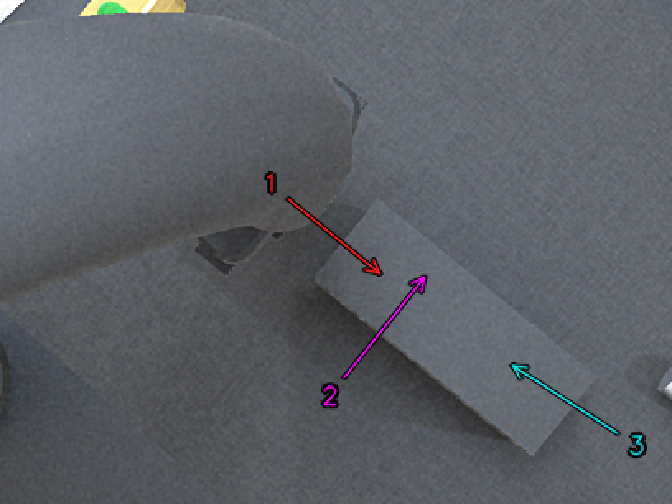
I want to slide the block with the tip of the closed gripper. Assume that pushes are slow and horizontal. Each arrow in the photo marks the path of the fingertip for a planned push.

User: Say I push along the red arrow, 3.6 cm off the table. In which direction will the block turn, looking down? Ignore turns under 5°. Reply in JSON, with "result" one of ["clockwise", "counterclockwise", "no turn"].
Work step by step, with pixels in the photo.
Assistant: The push goes from (288, 198) to (379, 273).
In the photo, it goes mostly right.
The center of mass is at (448, 326).
The push's line passes through the center of mass.
Pushing right, through the center of mass, slides it with almost no turn.
Answer: {"result": "no turn"}
